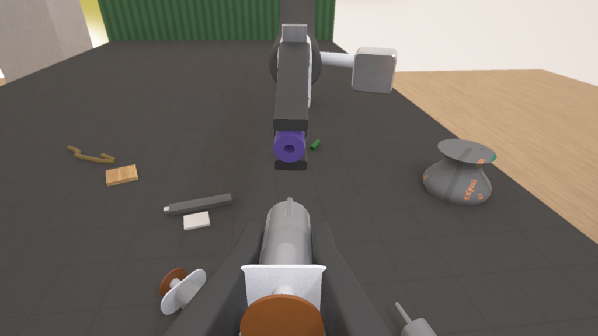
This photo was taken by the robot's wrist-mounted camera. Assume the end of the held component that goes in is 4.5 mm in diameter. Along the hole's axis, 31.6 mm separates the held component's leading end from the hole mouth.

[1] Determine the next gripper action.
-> Swing the held component's back end 12.8° further from the camera, pivoting on its tip. Shift the held component 2.0 mm to the left and 15.3 mm nearer to the camera. Then push it straight in.
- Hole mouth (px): [289, 149]
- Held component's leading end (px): [289, 200]
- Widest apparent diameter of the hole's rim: 11 px
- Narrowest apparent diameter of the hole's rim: 10 px
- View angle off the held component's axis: 27.4°
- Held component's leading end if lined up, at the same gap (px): [287, 178]
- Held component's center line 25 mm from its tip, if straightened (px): [288, 231]
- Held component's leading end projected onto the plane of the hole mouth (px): [291, 169]
